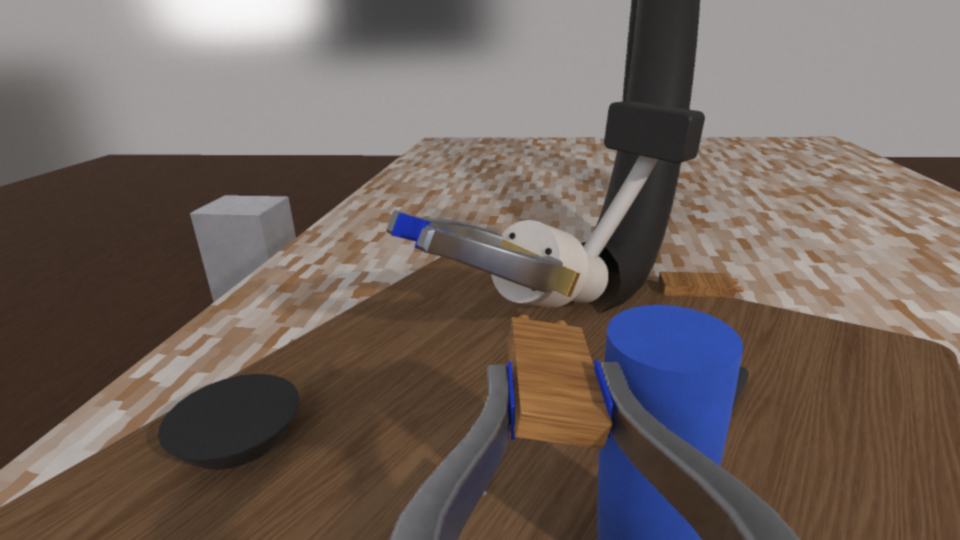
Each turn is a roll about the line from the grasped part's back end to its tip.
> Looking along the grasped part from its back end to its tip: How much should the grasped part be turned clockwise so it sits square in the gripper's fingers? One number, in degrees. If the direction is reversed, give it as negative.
-11
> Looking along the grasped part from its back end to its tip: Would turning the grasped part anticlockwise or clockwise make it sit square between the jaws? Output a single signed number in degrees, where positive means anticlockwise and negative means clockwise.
+11
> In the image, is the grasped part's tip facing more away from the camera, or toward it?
Away
